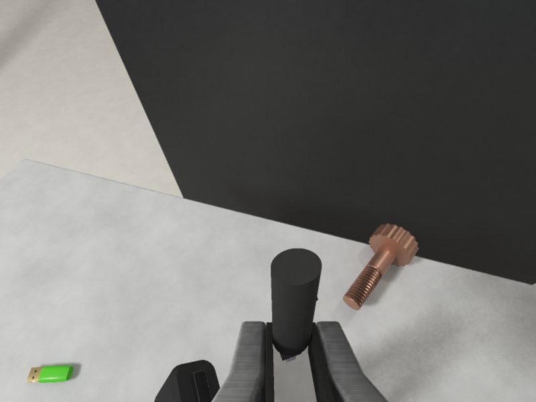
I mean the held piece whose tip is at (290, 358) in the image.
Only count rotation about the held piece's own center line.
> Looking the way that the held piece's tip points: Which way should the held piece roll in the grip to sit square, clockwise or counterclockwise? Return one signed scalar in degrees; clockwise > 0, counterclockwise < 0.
18.9

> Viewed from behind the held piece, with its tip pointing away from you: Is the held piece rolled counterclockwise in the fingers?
yes
